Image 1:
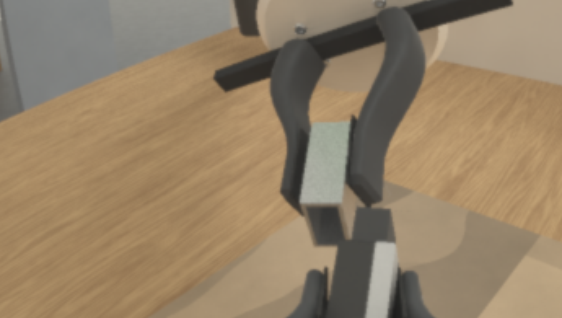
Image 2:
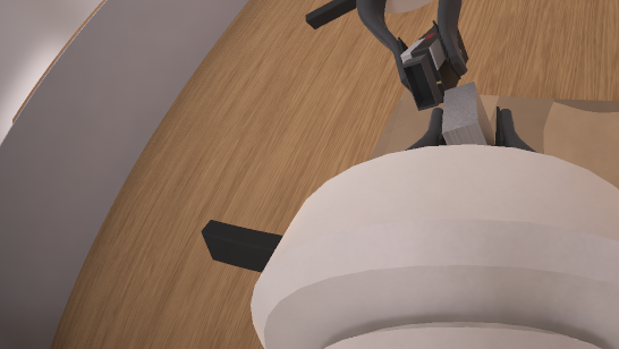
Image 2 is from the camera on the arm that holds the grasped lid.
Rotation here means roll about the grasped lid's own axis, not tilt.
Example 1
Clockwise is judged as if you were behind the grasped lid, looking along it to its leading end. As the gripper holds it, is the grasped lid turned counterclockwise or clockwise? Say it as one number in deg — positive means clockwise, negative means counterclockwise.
-19.6
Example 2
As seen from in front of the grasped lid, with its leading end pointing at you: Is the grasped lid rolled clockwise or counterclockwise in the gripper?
clockwise
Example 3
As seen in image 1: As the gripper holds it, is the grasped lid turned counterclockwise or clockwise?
clockwise
